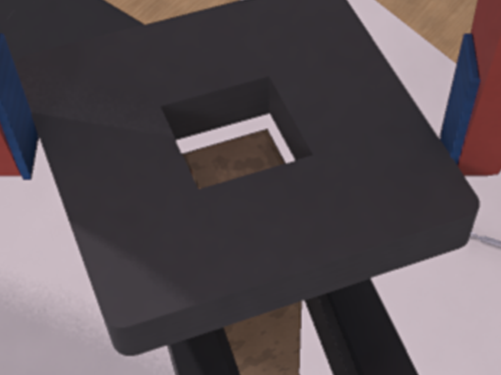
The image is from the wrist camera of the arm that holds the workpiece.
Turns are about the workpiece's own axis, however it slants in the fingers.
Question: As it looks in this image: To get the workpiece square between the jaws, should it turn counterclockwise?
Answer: No

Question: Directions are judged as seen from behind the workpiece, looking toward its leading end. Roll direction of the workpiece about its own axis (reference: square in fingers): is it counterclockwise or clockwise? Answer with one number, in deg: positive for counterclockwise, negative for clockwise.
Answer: 22

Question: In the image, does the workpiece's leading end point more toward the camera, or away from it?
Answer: Away
